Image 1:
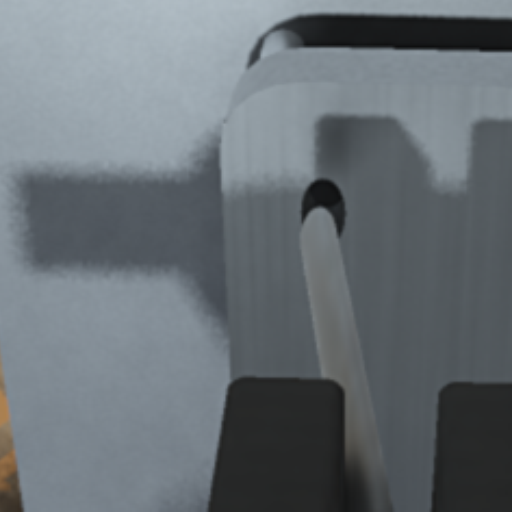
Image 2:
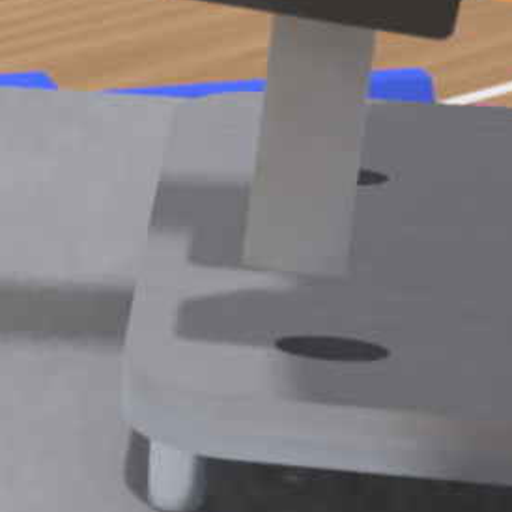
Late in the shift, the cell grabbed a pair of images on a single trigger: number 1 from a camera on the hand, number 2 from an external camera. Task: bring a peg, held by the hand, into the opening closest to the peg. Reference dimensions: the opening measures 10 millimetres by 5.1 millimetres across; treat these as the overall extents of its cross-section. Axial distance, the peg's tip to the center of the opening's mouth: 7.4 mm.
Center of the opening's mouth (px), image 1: (323, 213)
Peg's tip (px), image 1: (318, 238)
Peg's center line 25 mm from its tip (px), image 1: (362, 475)
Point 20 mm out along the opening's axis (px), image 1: (305, 373)
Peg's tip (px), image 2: (293, 268)
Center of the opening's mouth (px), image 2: (331, 348)
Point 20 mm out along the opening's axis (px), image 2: (350, 137)
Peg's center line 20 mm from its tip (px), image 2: (322, 42)
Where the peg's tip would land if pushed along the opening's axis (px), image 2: (287, 344)
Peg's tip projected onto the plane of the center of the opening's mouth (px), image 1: (324, 186)

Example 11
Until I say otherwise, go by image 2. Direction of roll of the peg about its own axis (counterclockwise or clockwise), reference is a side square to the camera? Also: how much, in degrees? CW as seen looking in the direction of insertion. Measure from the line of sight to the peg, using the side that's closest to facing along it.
Counterclockwise, 1 deg

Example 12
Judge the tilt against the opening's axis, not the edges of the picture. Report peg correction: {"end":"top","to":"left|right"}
{"end":"top","to":"left"}

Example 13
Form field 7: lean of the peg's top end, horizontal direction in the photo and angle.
Right, 2°

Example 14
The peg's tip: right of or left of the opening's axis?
Left

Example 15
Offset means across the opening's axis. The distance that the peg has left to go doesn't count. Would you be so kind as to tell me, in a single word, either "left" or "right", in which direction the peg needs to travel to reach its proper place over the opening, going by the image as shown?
right

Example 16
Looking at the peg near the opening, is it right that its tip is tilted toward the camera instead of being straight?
Yes

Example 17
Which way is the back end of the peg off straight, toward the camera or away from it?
Away from the camera, by 13°.
